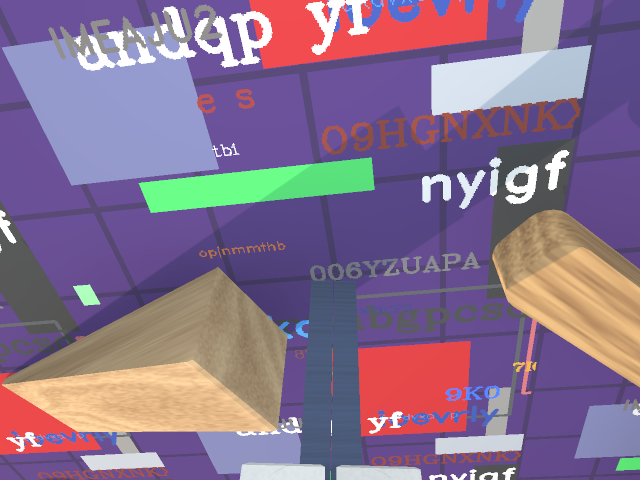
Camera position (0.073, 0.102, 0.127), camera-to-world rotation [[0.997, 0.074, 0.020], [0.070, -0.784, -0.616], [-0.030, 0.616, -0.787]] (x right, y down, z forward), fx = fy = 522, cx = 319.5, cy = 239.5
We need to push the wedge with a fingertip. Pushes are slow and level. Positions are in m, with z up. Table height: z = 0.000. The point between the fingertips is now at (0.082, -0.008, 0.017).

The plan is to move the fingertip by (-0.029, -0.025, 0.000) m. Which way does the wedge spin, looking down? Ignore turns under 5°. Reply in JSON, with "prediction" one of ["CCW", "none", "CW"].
{"prediction": "none"}

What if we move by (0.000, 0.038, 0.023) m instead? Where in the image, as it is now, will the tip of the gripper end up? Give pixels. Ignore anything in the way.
(347, 253)
